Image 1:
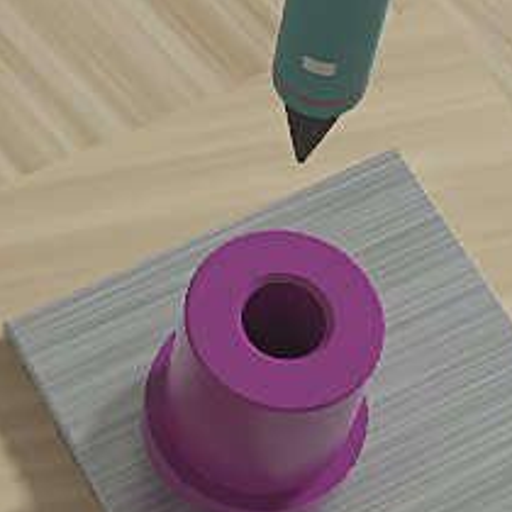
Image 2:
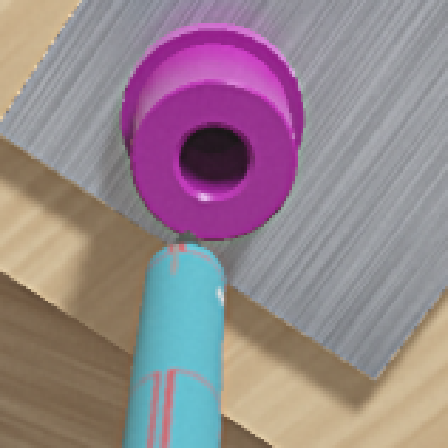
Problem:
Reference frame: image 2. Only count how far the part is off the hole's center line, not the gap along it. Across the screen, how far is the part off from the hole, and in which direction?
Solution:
3.1 mm to the left
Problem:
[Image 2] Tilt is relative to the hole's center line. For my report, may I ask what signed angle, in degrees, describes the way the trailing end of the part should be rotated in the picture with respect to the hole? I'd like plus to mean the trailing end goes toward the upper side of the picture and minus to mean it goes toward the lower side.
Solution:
+2°
